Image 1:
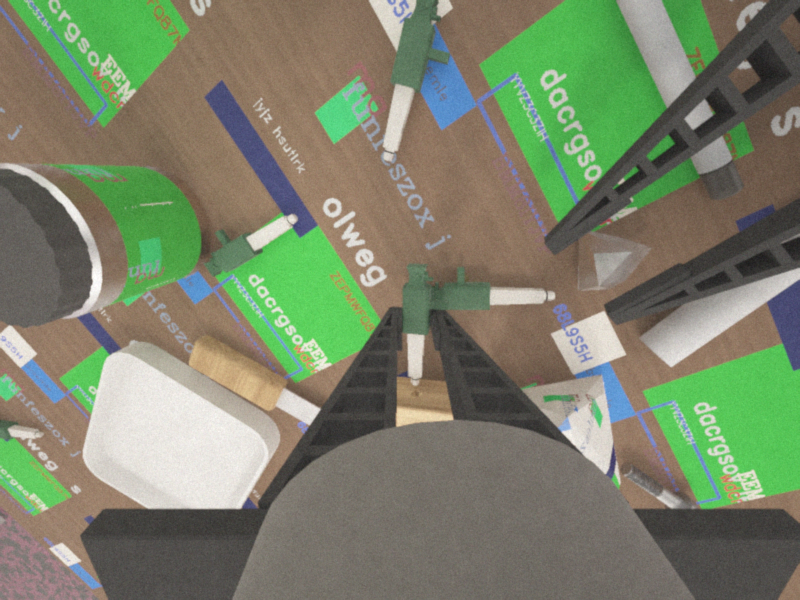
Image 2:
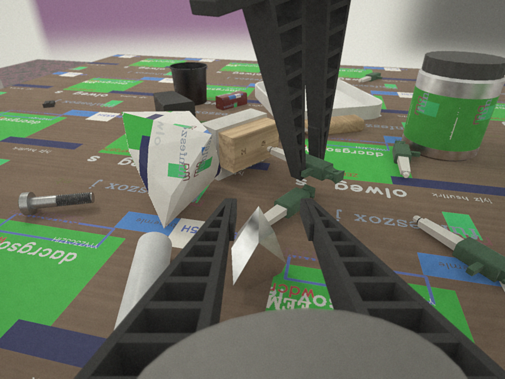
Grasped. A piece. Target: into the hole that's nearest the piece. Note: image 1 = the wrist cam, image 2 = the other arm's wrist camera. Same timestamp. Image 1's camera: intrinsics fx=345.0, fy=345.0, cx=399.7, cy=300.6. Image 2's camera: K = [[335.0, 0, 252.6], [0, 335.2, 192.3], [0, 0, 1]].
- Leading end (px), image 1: (415, 383)
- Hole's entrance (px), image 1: (416, 393)
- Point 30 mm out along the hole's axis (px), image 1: (417, 342)
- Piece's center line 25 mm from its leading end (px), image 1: (416, 341)
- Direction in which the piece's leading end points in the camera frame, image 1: [0.00, 0.94, 0.34]
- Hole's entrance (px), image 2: (263, 143)
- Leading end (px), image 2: (268, 148)
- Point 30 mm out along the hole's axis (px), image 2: (293, 155)
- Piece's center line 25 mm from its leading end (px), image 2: (293, 158)
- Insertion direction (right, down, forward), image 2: [-0.71, -0.37, 0.60]
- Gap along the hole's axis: 3.9 mm
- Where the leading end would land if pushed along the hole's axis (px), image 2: (264, 147)
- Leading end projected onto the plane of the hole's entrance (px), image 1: (415, 389)

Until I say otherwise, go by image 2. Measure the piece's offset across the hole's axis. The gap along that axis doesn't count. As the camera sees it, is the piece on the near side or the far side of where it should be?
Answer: the far side

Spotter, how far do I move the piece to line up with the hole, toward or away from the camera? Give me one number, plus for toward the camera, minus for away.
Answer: +2.7 mm
